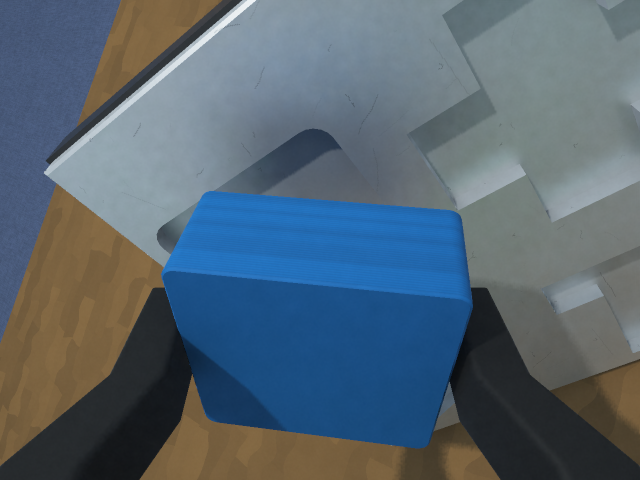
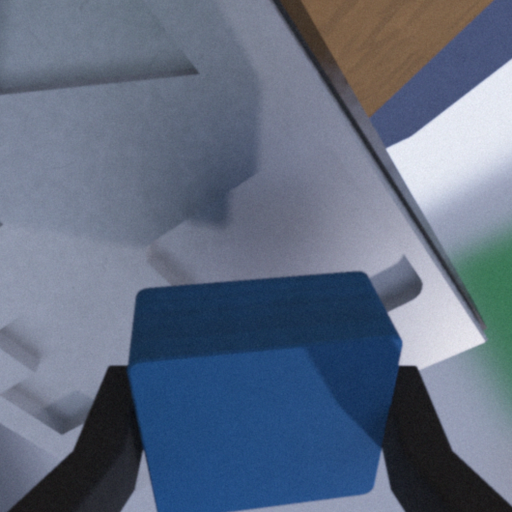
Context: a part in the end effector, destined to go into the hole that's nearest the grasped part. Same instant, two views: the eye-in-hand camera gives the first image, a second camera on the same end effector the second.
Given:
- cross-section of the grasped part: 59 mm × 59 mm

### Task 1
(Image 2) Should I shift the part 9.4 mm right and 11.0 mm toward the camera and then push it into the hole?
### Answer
No. Swing the part's back end 8 degrees left and 2 degrees away from the camera, pivoting on its leading end. Roll it 36 degrees counterclockwise, as seen from its back end. Then make that move, and slide it straight in.
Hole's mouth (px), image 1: (296, 252)
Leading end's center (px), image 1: (327, 289)
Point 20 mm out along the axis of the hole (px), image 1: (294, 298)
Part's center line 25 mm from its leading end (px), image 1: (313, 371)
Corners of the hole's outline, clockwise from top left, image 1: (147, 235), (318, 119), (435, 268), (280, 343)
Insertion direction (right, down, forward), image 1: [-0.01, -0.64, 0.77]
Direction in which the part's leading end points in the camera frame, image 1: [0.13, -0.66, 0.74]
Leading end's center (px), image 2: (255, 363)
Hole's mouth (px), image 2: (287, 272)
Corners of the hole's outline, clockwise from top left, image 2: (136, 252), (320, 131), (430, 292), (263, 372)
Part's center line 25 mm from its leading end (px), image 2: (268, 437)
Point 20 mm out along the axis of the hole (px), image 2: (289, 316)
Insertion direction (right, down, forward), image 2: [0.01, -0.59, 0.81]
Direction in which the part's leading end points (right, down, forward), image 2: [-0.13, -0.55, 0.82]
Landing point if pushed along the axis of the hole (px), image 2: (257, 299)
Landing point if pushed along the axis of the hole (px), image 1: (325, 224)
